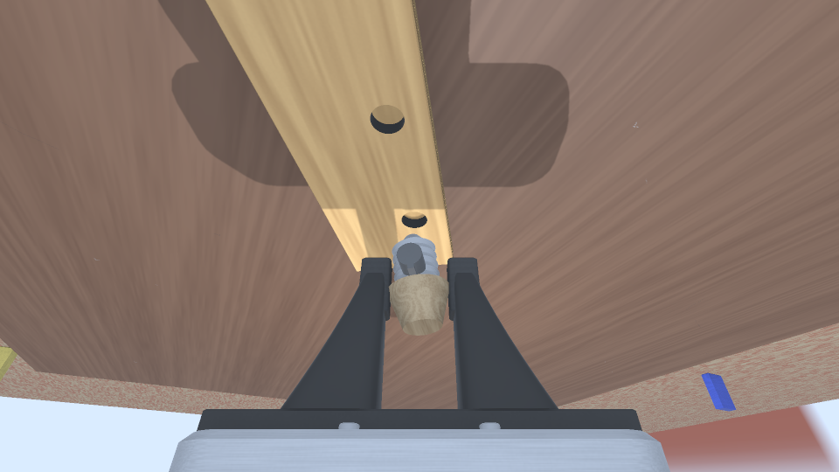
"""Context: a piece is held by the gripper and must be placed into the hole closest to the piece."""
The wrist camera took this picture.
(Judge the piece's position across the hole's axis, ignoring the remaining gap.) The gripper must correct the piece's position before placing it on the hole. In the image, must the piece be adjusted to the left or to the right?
To the right
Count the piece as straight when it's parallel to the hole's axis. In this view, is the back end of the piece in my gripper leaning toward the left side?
No
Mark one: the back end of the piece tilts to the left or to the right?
right
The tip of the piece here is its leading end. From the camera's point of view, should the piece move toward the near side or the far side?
Toward the far side.
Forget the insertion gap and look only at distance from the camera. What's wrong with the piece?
Too close to the camera.
